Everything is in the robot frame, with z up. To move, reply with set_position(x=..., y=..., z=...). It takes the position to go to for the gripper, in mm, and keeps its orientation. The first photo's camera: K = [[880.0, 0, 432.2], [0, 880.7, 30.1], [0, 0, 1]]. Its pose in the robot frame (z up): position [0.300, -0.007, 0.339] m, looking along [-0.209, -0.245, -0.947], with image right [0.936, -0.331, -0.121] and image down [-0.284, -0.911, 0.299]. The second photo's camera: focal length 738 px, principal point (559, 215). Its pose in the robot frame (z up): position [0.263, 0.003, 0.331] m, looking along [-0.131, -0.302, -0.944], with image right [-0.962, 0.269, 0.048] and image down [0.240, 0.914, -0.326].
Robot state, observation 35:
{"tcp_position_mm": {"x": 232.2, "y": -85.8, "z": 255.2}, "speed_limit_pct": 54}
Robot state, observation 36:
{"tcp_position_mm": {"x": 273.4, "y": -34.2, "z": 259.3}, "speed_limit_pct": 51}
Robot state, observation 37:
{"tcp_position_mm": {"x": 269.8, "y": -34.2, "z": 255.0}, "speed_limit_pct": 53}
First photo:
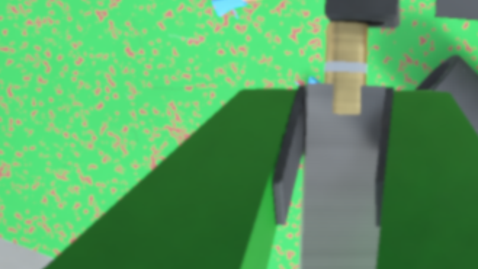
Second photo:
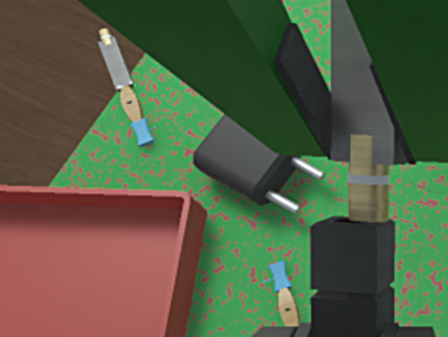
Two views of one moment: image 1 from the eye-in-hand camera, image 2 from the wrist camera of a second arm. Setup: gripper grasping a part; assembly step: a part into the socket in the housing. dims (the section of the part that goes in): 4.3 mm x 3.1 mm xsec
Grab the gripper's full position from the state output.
{"x": 269.8, "y": -34.2, "z": 255.0}
